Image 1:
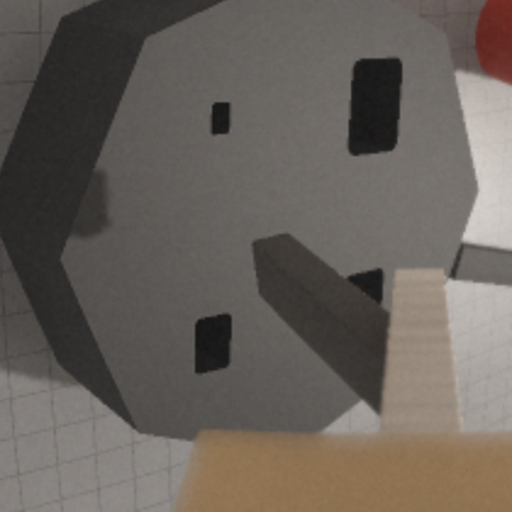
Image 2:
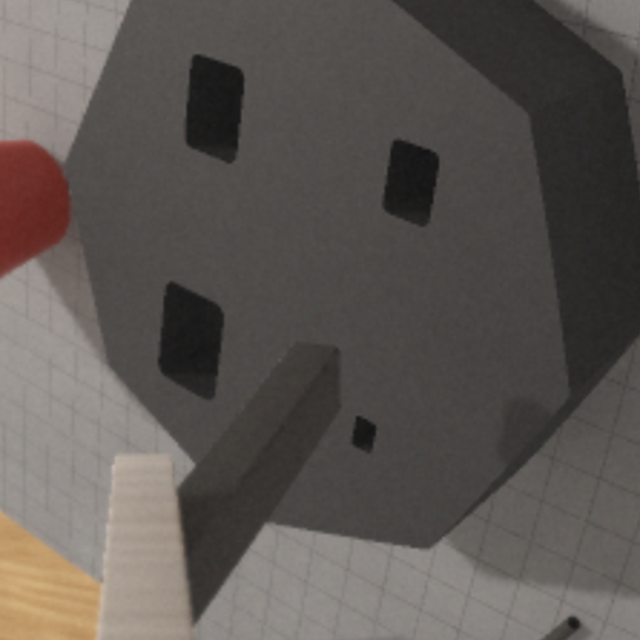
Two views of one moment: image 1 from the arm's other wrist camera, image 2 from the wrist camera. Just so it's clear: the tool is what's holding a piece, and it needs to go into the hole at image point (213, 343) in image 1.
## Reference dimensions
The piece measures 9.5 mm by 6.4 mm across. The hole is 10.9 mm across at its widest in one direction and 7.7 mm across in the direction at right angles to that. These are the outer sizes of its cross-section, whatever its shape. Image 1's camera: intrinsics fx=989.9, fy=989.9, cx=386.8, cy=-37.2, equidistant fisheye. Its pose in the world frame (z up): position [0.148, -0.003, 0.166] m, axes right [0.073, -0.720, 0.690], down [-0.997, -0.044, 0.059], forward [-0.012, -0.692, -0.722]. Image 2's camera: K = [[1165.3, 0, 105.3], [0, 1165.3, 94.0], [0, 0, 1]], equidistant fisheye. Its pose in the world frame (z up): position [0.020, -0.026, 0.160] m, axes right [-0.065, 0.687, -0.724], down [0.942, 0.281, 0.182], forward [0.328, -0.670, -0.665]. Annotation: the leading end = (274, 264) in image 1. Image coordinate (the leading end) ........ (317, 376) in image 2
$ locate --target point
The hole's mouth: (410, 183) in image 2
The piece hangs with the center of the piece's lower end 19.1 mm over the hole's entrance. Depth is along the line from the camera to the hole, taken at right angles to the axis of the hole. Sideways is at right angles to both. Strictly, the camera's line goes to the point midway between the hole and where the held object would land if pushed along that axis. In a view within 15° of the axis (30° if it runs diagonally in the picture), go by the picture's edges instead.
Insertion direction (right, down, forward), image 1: [-0.69, -0.06, 0.72]

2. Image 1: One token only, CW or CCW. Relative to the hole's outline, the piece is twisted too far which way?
CCW

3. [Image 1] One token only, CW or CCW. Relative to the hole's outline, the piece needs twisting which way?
CW
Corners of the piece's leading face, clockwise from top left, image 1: (250, 240), (289, 231), (297, 287), (259, 297)
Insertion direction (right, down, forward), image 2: [0.72, -0.18, 0.67]
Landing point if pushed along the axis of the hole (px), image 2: (398, 327)

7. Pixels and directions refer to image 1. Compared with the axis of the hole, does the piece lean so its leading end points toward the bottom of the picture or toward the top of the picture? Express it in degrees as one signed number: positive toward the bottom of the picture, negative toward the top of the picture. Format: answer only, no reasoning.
-9

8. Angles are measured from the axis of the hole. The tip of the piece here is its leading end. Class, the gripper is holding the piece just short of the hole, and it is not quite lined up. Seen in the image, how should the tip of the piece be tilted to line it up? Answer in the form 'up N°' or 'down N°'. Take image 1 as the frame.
down 9°
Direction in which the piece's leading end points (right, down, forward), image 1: [-0.44, -0.04, 0.90]
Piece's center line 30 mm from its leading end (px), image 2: (223, 505)

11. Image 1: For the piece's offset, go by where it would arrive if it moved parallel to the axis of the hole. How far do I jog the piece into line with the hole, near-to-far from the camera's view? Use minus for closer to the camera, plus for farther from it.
+14 mm

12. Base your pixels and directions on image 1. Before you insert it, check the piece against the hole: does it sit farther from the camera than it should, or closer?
Closer

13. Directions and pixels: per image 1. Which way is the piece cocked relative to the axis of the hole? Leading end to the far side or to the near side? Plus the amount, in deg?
Far side, 15°
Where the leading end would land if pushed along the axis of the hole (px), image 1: (205, 231)
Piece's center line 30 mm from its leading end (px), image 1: (353, 336)
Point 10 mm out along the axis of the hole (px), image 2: (368, 201)

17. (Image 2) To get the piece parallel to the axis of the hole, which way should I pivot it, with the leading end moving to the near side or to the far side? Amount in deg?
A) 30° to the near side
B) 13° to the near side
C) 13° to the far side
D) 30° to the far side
B

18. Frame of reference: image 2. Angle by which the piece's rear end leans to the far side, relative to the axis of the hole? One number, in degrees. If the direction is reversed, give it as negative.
-13
